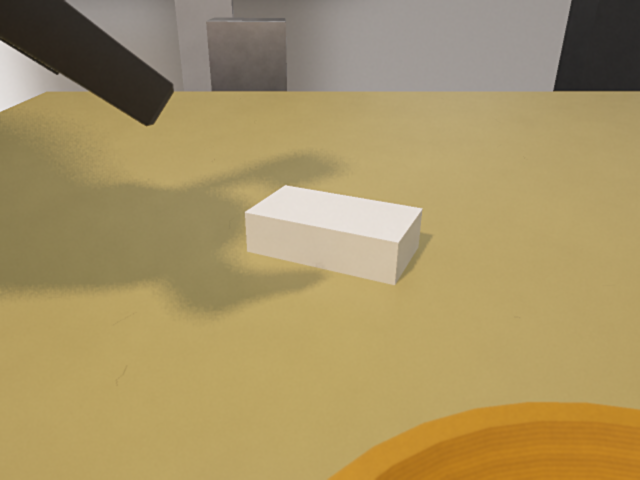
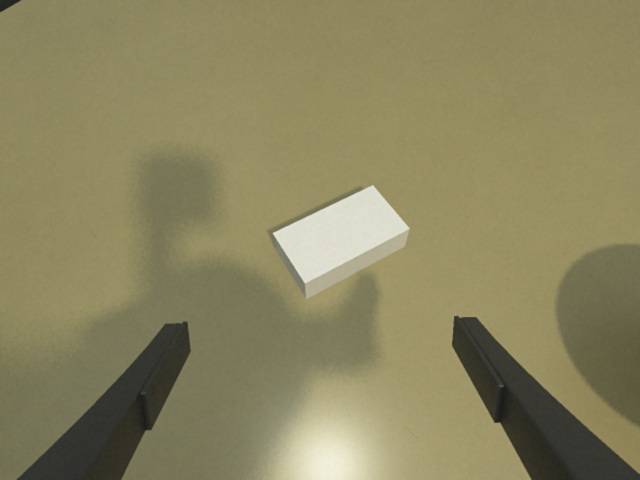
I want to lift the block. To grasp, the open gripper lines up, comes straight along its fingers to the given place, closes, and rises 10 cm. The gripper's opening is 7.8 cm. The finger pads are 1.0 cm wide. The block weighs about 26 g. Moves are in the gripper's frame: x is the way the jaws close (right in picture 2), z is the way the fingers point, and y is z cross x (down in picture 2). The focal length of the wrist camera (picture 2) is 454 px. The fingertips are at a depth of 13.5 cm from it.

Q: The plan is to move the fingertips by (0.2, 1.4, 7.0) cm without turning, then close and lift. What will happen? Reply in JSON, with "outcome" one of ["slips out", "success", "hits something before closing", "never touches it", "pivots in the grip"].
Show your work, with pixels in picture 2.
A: Open fingertips: (237, 287) and (409, 283)
Their height above the table: 1.2 cm
Way in: clear.
The fingers overlap it by 0.3 cm from their tips.
They meet a corner or a slope.
That's too steep for friction to hold.
Answer: {"outcome": "slips out"}

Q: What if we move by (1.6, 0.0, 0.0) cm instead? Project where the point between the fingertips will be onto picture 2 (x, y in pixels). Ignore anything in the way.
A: (374, 332)

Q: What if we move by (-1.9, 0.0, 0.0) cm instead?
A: (258, 334)

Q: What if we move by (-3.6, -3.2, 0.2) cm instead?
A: (190, 230)

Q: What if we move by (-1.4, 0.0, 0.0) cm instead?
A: (274, 334)
